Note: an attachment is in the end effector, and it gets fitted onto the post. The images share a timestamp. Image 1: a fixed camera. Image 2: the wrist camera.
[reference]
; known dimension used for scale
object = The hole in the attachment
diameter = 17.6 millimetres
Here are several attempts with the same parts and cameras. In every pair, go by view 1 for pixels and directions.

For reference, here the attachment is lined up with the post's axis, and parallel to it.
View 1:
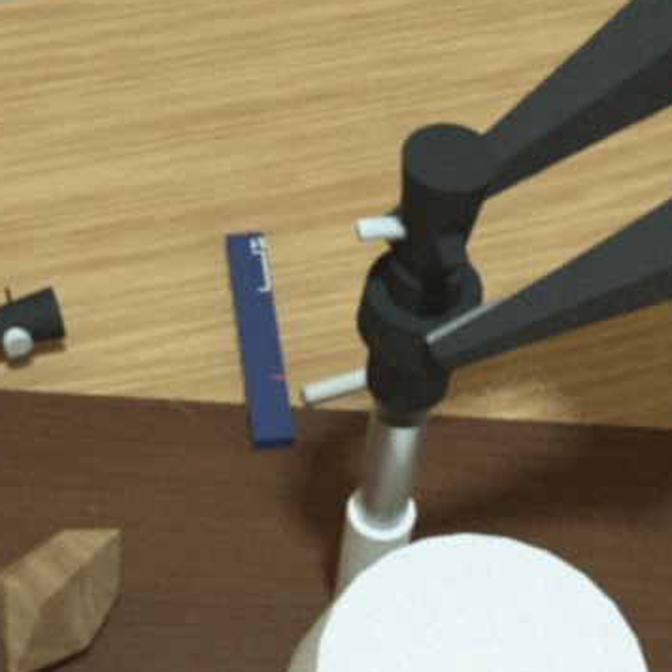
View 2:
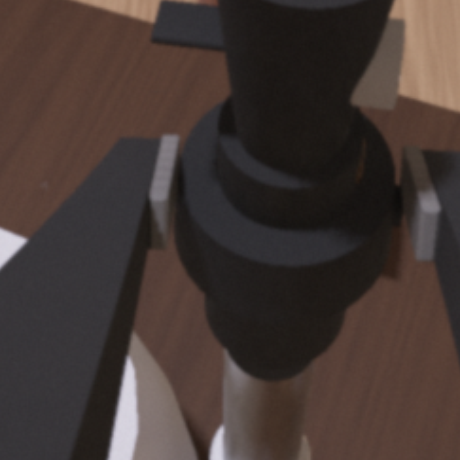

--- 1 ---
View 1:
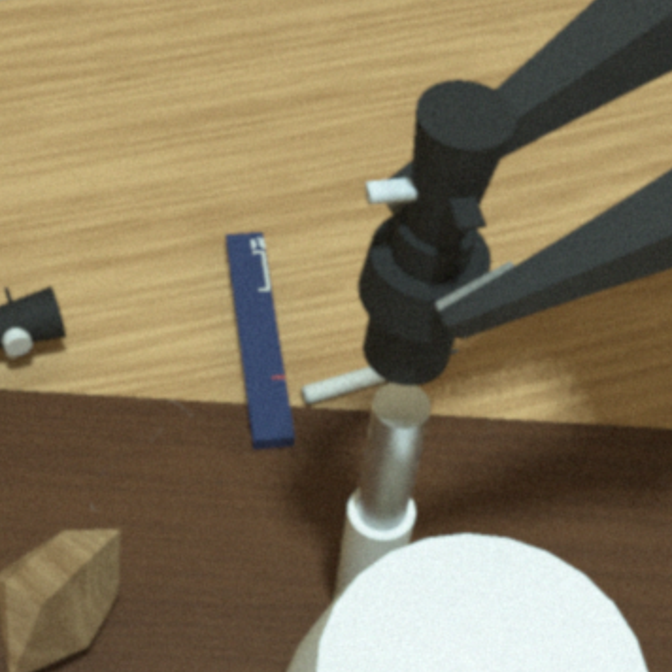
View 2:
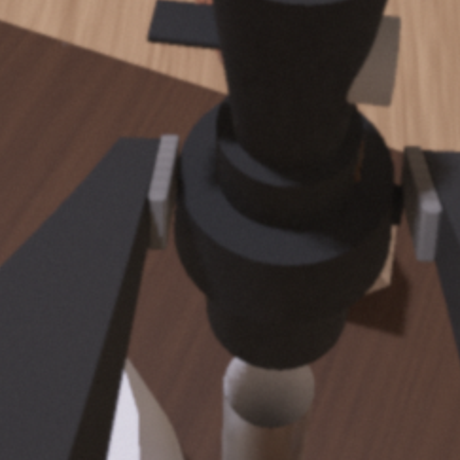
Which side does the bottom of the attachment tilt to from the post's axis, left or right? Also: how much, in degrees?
left, 2.3°
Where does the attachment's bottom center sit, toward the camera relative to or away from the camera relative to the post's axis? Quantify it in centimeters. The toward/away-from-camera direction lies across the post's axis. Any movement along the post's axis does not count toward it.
toward, 0.1 cm
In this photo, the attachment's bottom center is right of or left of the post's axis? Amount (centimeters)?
left, 0.2 cm
